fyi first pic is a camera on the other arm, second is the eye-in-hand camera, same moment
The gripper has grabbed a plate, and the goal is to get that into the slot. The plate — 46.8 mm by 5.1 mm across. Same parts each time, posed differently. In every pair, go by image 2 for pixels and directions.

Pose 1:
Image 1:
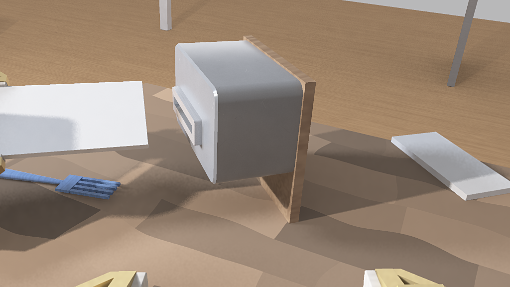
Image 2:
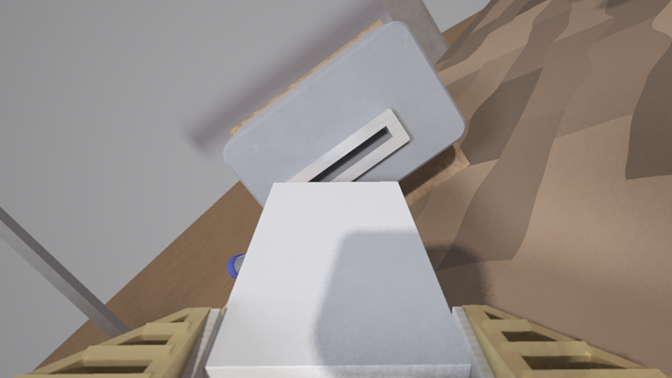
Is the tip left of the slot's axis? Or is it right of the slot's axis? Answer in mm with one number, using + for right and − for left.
-6.6

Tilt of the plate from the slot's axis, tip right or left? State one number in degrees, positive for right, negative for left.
6
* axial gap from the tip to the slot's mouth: 22.4 mm

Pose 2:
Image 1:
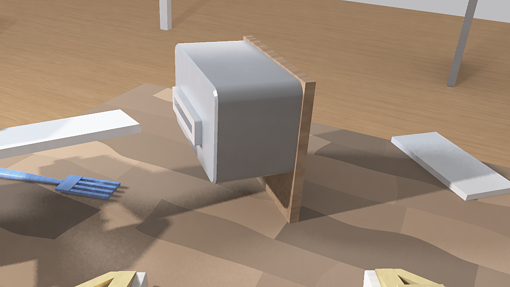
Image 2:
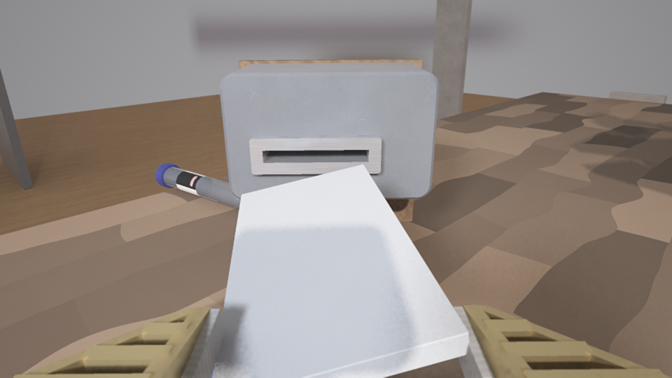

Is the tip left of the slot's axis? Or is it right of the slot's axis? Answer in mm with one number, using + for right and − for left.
-2.7

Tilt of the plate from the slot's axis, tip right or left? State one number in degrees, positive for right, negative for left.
-8
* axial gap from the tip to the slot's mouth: 32.4 mm

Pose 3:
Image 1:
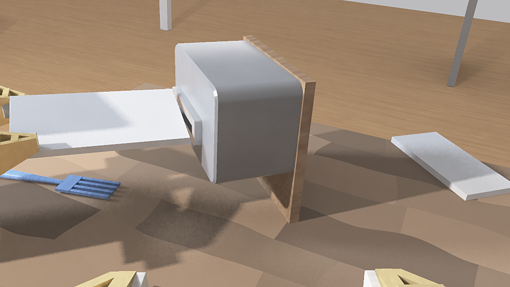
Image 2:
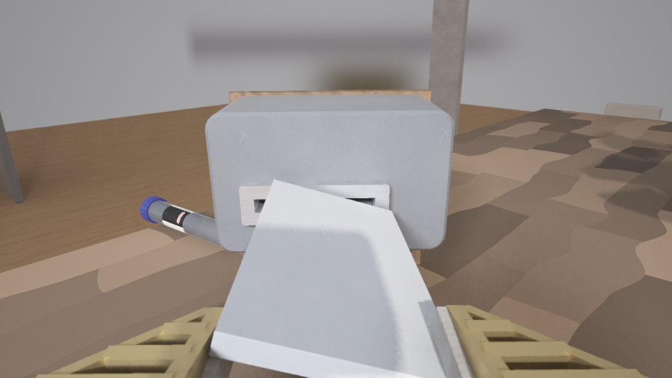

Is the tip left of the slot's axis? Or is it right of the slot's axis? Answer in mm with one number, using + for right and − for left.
6.5

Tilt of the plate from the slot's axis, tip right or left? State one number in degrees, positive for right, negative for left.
-1
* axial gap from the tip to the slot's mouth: 2.9 mm

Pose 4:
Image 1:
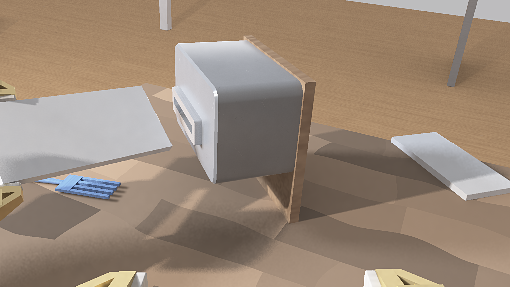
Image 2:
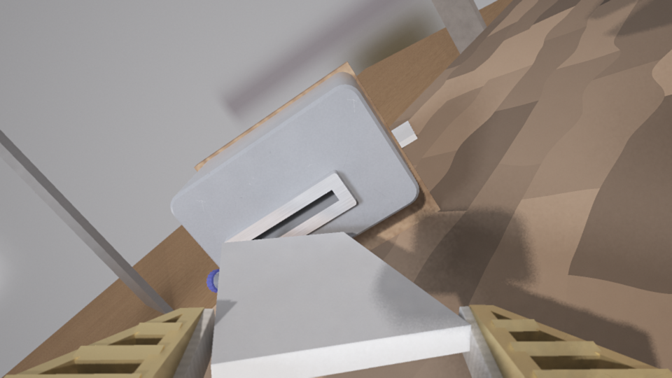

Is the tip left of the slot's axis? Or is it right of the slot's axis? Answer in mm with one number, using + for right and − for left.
0.2

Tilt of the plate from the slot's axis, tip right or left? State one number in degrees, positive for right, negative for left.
-10
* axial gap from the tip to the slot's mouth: 17.1 mm

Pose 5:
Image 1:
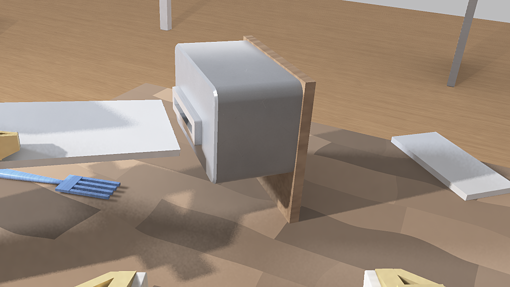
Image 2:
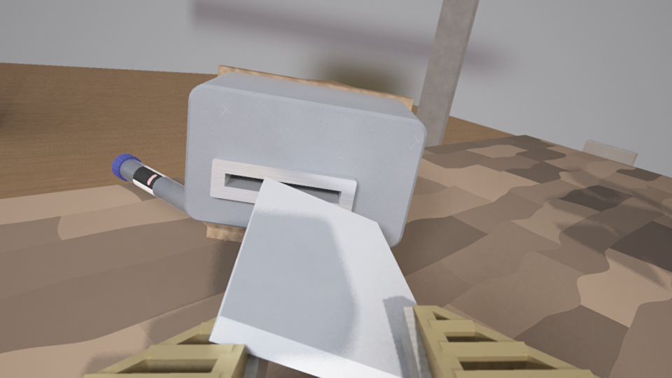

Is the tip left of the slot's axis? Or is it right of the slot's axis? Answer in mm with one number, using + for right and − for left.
15.6

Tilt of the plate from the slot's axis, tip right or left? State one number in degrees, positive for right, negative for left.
-3
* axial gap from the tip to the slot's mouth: 11.4 mm
